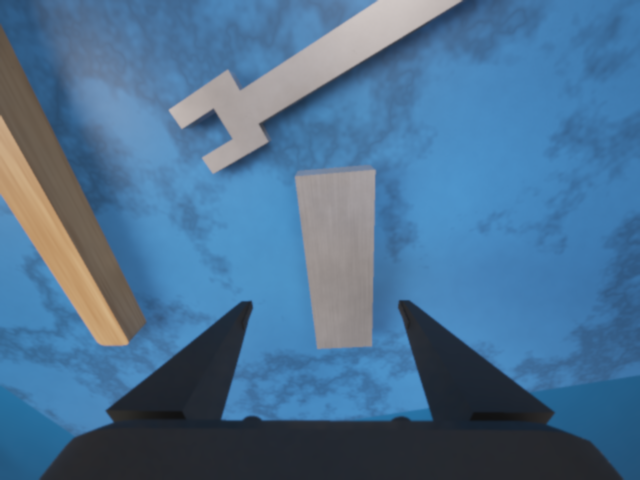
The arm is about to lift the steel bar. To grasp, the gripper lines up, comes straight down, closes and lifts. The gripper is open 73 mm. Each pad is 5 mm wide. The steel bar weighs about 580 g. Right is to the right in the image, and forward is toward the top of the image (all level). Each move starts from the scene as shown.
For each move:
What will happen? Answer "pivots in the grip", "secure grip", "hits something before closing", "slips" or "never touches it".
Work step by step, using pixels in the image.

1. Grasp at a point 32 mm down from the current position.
Open fingertips: [266, 269] and [383, 268]
Their height above the table: 10 mm
Way in: clear.
The fingers overlap it by 6 mm from their tips.
Width at the pads: 39 mm
Once gripped, the pads press on it head-on.
Weight: about 580 g
Center of mass: [339, 270], 3 mm horizontally from the middle of where it's gripped
The pads can hold that.
Answer: secure grip

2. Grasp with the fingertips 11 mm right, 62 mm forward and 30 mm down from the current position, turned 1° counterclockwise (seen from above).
Open fingertips: [275, 168] and [423, 163]
Their height above the table: 12 mm
Way in: clear.
The fingers overlap it by 3 mm from their tips.
They meet a corner or a slope.
That's too steep for friction to hold.
Answer: slips

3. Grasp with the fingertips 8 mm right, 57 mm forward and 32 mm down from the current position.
Open fingertips: [270, 177] and [412, 175]
Their height above the table: 9 mm
Way in: clear.
The fingers overlap it by 6 mm from their tips.
Width at the pads: 39 mm
Once gripped, the pads press on it head-on.
Weight: about 580 g
Center of mass: [339, 270], 60 mm horizontally from the middle of where it's gripped
That's more twist than the pads can resist.
Answer: pivots in the grip

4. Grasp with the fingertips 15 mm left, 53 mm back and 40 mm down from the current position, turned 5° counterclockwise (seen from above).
Open fingertips: [256, 325] and [352, 318]
Their height above the table: 2 mm
Way in: a finger hits the steel bar at [355, 329].
Answer: hits something before closing

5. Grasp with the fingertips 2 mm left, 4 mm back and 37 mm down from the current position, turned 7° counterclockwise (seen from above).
Open fingertips: [267, 274] and [378, 263]
Their height above the table: 4 mm
Way in: clear.
The fingers overlap it by 11 mm from their tips.
Width at the pads: 39 mm
Once gripped, the pads press on it head-on.
Weight: about 580 g
Center of mass: [339, 270], 0 mm horizontally from the middle of where it's gripped
The pads can hold that.
Answer: secure grip
